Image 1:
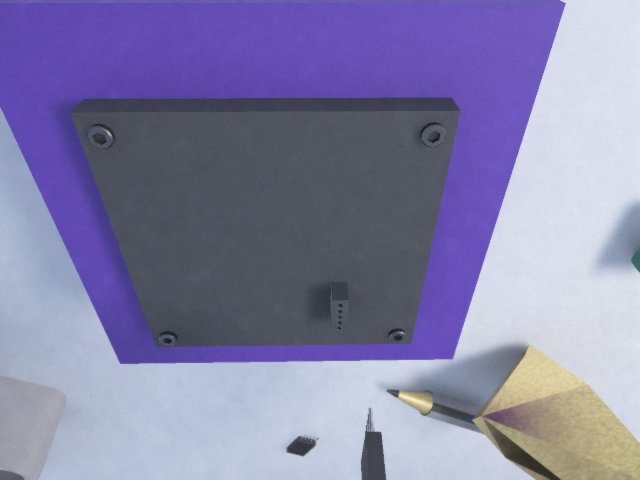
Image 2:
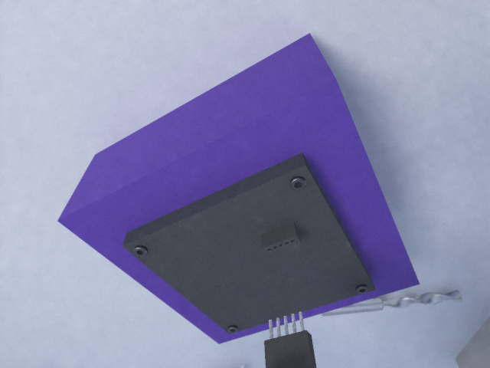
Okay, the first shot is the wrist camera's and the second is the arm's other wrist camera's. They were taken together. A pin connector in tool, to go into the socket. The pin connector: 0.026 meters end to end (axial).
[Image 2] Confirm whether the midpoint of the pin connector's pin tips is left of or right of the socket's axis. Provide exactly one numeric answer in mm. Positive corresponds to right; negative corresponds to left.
-2
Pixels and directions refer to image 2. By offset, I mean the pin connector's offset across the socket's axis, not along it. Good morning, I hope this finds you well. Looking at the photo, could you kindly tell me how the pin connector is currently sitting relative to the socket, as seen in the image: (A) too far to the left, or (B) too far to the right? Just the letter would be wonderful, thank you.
A
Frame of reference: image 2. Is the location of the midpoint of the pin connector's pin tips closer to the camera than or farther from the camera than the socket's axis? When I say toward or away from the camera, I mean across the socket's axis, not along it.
closer
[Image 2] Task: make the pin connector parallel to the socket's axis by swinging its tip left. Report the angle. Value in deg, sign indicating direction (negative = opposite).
1
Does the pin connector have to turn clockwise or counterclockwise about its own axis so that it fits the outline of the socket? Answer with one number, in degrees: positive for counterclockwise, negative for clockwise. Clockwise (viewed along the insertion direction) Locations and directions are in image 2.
1
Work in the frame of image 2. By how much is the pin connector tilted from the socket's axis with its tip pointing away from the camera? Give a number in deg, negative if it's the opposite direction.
-2
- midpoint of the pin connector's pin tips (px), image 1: [368, 420]
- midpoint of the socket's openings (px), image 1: [339, 317]
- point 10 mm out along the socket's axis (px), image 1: [341, 344]
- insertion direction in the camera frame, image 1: [-0.02, -0.63, 0.77]
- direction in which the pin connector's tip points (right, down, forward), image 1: [0.01, -0.61, 0.79]
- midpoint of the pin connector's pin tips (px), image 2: [285, 316]
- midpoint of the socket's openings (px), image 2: [281, 245]
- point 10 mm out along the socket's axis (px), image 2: [284, 266]
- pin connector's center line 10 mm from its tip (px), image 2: [288, 349]
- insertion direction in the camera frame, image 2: [-0.02, -0.63, 0.77]
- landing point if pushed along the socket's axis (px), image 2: [275, 237]
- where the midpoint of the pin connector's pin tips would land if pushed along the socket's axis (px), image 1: [357, 317]
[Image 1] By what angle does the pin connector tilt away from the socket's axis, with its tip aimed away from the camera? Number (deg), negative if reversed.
1
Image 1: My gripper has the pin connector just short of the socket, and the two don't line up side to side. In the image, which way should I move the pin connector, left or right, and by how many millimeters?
Left, 5 mm
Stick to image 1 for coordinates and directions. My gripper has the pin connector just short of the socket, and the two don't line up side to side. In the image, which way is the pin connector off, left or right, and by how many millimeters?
Right, 5 mm
